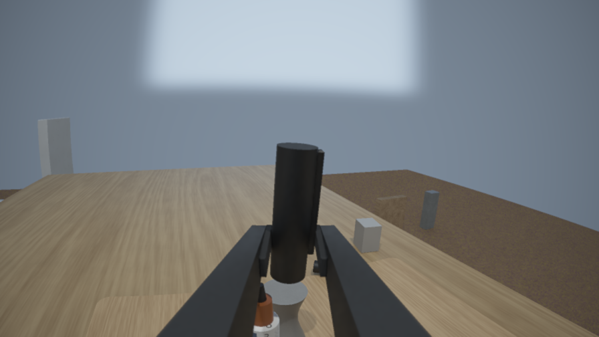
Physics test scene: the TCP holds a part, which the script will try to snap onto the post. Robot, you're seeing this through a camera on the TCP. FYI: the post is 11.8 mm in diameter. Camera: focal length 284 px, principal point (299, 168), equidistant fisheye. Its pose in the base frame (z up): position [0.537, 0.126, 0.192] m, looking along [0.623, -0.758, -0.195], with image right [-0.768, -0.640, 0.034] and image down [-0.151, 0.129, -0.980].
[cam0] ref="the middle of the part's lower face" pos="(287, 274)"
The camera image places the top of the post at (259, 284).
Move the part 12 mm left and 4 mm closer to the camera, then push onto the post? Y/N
No. Tilt the part's rear end 2 degrees left and 2 degrees farther from the camera, pivoting on its leading end. Then make that move, and push it straight on.

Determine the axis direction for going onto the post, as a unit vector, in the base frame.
[0.00, 0.00, -1.00]

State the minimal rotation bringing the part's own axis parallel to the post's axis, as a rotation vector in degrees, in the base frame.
[0, 3, 0]

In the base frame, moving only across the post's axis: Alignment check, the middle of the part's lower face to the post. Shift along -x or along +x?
+x

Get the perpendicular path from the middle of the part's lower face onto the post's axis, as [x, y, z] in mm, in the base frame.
[5.8, 11.5, 0.0]
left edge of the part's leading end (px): (269, 273)
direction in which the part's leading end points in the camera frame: [-0.08, 0.97, 0.23]
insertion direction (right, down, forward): [-0.03, 0.98, 0.20]
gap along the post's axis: 3 mm
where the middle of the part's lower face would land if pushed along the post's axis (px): (287, 279)
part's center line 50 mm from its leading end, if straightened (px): (290, 161)
